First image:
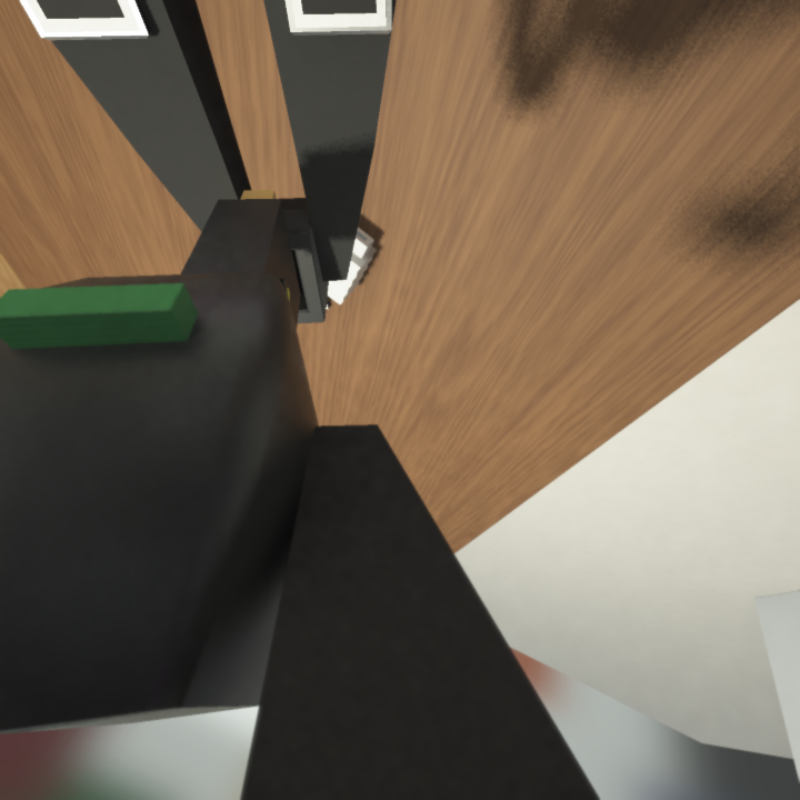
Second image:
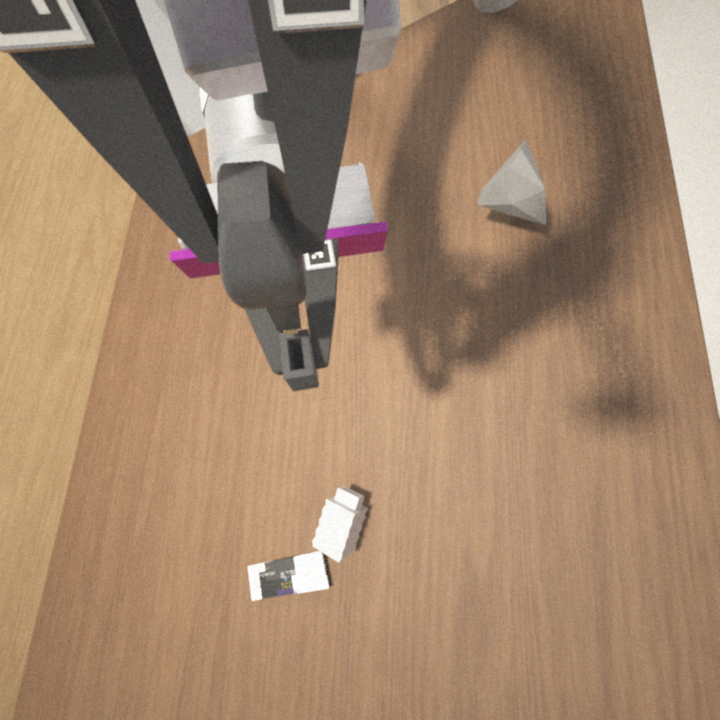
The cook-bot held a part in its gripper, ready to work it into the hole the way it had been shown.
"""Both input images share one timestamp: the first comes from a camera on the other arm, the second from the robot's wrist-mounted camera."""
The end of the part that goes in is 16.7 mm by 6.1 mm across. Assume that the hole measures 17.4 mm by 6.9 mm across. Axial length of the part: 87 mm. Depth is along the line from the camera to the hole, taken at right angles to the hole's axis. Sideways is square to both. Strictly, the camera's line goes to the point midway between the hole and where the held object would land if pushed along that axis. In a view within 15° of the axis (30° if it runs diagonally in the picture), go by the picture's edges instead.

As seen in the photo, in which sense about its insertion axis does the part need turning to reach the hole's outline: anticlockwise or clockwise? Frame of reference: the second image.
anticlockwise

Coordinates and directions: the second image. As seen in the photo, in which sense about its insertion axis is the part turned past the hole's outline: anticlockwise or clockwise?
clockwise

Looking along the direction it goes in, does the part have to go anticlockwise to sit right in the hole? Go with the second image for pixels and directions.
Yes

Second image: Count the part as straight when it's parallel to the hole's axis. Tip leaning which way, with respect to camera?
Away from the camera.

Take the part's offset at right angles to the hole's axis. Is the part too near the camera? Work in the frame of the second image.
No
